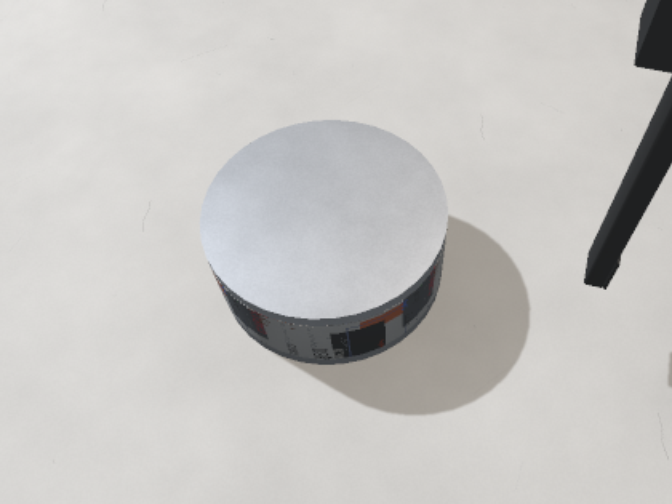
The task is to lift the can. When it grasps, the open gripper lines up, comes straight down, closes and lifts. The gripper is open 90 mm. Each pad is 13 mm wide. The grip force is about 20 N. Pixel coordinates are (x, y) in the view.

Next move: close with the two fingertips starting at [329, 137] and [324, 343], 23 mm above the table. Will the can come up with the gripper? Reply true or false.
true
